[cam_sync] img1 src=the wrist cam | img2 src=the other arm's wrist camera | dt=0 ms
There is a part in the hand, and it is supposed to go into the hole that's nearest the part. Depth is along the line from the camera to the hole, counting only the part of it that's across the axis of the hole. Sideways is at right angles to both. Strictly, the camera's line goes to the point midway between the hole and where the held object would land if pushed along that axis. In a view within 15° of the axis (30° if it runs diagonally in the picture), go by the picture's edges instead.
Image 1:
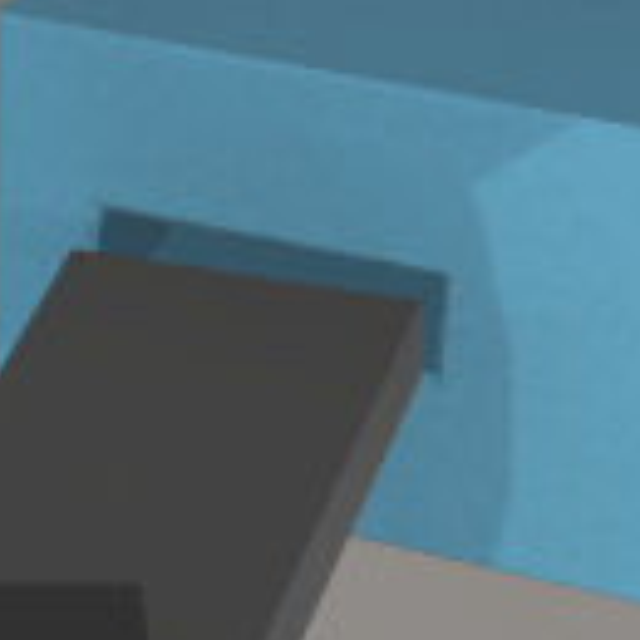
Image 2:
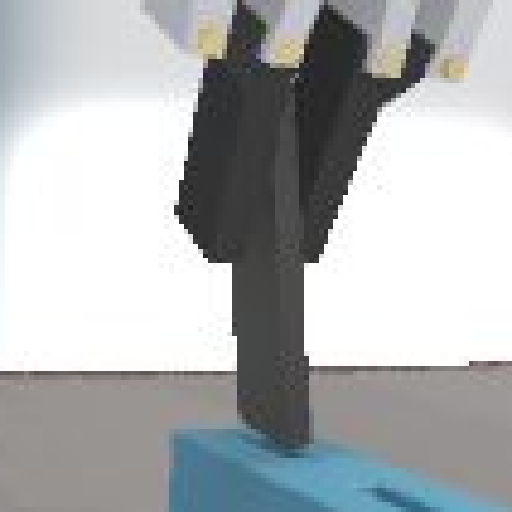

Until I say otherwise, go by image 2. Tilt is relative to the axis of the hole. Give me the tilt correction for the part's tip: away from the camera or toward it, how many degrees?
Toward the camera, 10°
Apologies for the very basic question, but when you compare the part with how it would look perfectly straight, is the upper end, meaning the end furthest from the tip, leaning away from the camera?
No
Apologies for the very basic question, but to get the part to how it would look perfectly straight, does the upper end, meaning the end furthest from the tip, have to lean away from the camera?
Yes
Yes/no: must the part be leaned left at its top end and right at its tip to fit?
no
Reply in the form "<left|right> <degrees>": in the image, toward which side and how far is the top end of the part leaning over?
left 6
